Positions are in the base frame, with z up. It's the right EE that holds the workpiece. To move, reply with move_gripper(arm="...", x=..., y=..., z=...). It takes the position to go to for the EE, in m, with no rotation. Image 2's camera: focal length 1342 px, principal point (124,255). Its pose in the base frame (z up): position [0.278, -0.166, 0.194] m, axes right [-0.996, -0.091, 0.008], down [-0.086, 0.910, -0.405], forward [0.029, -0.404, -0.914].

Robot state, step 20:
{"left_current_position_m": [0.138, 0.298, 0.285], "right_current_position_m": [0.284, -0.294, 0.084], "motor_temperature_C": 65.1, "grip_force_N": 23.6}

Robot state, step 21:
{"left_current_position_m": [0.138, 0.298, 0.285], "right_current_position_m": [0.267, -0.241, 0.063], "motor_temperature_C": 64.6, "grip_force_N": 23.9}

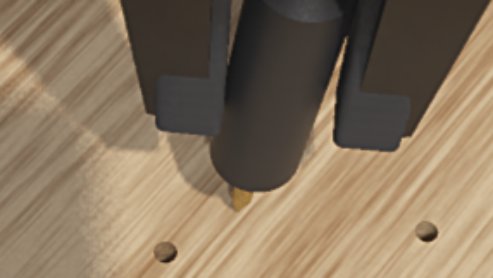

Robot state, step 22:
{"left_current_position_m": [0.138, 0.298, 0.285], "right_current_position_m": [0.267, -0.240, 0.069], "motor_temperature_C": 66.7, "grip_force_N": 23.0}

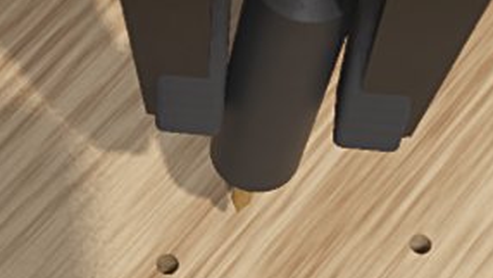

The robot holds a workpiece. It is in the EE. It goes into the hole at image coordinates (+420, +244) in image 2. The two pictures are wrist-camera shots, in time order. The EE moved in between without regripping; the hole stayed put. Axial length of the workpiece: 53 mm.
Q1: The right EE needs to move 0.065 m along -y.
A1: move_gripper(arm="right", x=0.267, y=-0.305, z=0.069)

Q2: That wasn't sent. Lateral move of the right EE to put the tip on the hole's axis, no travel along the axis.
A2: move_gripper(arm="right", x=0.242, y=-0.240, z=0.069)
